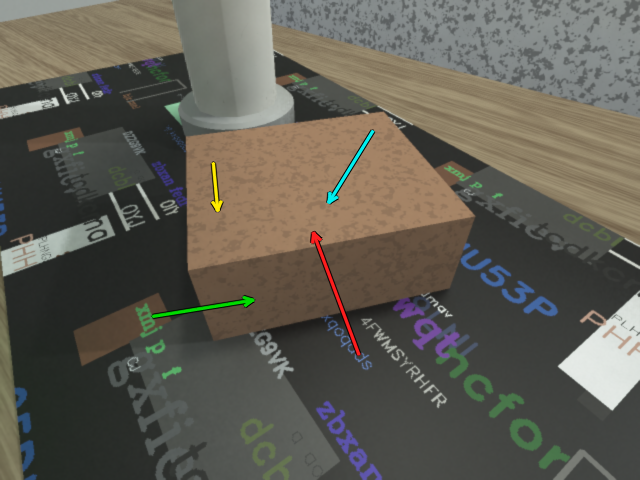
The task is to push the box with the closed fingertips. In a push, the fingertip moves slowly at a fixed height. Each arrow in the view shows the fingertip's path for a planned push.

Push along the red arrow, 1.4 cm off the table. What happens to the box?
It slides along with almost no turn.
